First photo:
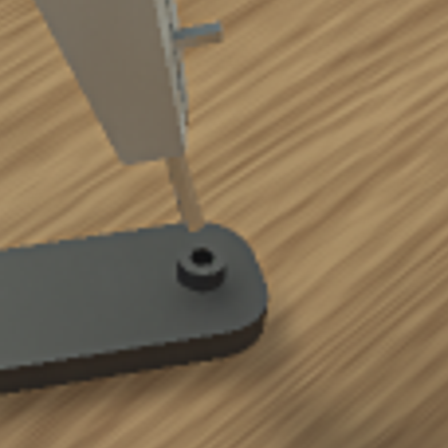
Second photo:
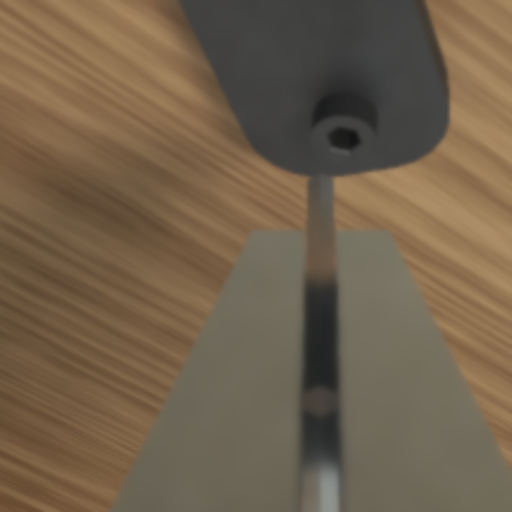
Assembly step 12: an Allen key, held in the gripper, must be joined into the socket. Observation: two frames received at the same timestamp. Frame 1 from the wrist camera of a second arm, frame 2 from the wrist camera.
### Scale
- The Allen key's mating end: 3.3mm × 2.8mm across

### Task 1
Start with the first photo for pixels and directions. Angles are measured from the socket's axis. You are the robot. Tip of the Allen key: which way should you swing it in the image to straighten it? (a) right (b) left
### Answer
b

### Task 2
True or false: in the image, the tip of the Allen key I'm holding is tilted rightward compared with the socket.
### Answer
True

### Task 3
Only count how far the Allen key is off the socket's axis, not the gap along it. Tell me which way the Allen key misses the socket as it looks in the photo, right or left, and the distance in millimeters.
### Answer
Left, 1 millimeter

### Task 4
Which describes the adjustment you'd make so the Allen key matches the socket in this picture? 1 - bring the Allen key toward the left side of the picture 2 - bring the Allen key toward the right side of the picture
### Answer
2

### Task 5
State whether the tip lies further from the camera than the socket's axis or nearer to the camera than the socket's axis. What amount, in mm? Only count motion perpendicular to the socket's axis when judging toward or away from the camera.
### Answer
2 mm nearer

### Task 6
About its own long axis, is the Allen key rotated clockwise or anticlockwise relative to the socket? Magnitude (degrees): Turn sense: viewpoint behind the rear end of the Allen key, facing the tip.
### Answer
17.1° clockwise

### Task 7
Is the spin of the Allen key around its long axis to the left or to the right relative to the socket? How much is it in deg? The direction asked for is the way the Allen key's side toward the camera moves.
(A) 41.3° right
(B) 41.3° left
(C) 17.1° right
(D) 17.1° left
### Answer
D

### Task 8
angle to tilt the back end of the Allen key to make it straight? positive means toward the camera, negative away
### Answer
+4.9°
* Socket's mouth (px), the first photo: (202, 257)
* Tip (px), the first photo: (194, 226)
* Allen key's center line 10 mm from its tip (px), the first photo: (180, 175)
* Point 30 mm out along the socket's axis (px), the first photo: (213, 110)
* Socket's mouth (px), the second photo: (343, 140)
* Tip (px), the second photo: (320, 185)
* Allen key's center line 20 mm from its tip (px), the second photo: (320, 305)
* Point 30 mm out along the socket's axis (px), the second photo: (321, 376)
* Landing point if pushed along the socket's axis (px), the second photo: (326, 130)
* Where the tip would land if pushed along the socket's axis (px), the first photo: (192, 265)
